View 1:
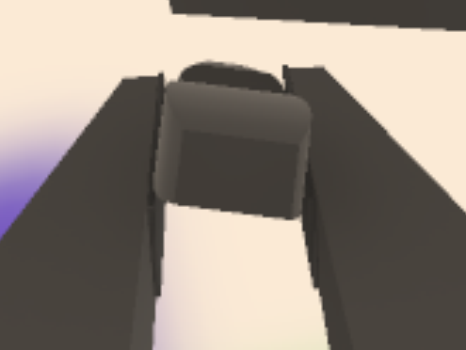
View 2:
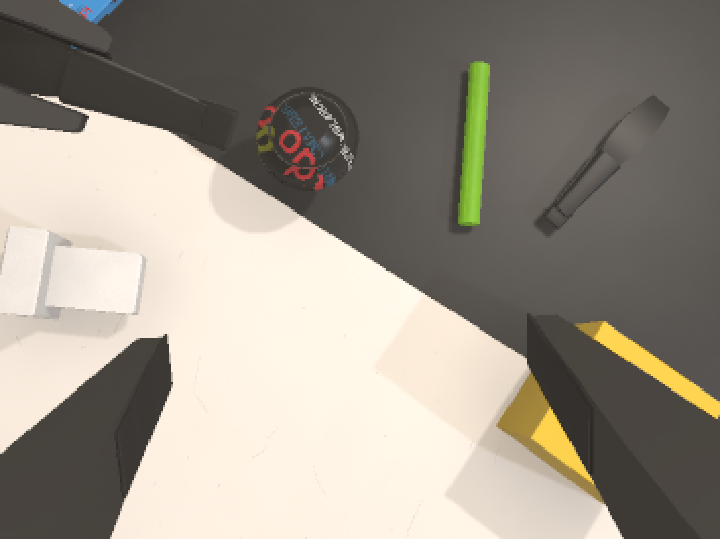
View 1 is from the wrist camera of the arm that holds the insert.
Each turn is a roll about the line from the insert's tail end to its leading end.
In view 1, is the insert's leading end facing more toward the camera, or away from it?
away
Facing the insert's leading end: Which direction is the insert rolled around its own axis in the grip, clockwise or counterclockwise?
counterclockwise
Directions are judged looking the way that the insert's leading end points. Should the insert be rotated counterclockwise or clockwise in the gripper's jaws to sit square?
counterclockwise
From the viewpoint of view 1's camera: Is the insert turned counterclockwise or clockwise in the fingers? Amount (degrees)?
11° clockwise
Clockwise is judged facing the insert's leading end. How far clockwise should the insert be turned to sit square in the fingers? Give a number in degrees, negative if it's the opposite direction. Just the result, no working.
11
